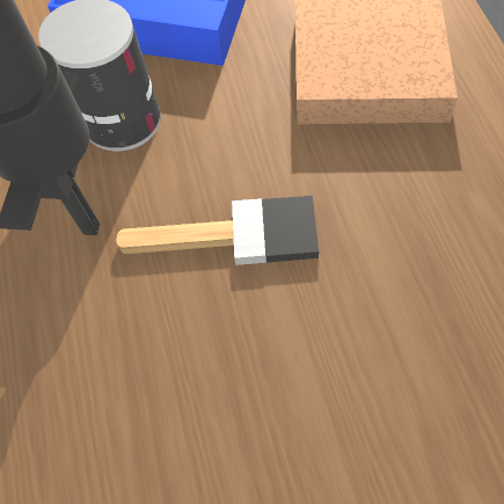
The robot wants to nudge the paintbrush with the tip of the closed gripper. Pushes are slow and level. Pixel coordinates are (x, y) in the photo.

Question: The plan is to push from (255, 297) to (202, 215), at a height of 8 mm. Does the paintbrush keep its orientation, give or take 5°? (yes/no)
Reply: no

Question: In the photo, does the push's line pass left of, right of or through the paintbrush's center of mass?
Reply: Left of it

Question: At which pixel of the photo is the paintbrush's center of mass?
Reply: (240, 232)

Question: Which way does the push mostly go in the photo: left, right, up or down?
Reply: up
